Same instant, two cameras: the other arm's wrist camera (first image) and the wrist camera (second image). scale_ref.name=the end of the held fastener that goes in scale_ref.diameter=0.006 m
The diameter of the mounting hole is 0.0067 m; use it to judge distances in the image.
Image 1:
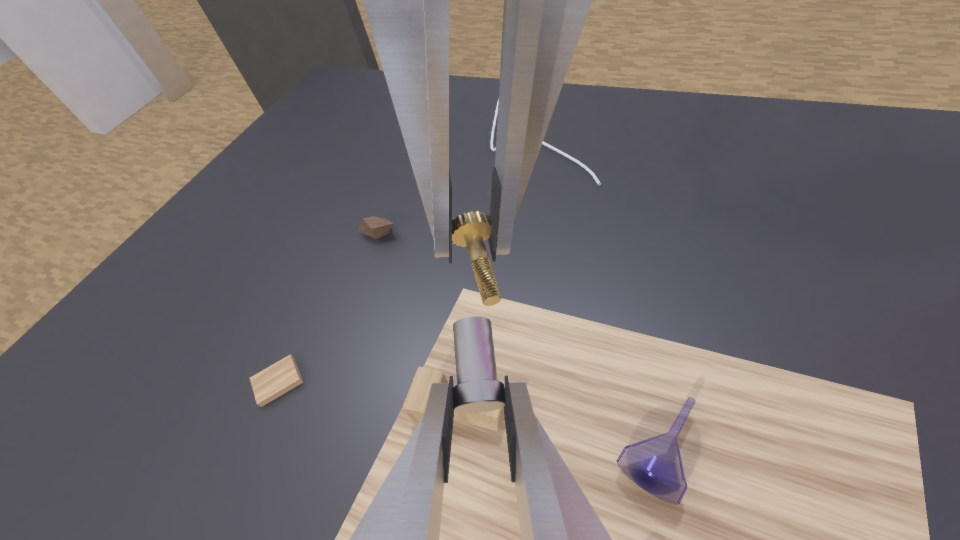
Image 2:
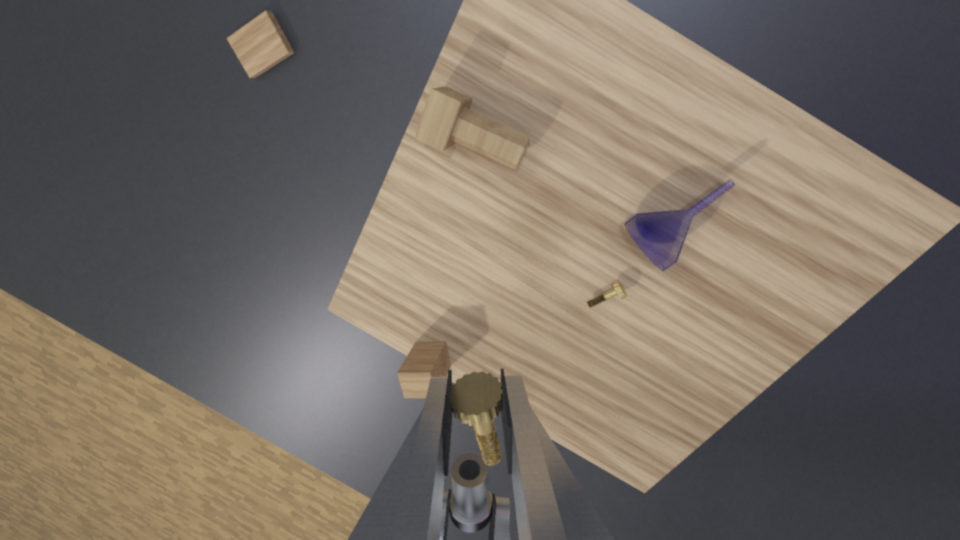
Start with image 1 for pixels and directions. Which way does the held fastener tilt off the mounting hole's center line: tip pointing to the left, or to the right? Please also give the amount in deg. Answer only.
9° right
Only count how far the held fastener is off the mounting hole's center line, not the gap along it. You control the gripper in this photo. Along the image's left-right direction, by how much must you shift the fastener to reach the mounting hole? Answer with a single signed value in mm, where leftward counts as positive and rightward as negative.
+6.7 mm
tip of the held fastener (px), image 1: (492, 301)
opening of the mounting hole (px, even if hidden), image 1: (471, 324)
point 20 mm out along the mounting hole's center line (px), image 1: (466, 264)
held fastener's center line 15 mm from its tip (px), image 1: (479, 259)
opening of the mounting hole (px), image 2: (469, 469)
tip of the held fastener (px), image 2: (492, 456)
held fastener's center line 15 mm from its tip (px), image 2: (483, 425)
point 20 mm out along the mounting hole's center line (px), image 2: (468, 428)
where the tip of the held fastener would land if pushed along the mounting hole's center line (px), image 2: (491, 469)
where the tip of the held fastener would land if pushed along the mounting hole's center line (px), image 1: (494, 322)
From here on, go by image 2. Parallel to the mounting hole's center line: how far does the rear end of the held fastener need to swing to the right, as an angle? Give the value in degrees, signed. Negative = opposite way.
9
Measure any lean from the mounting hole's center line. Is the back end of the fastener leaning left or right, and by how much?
Left, 9°
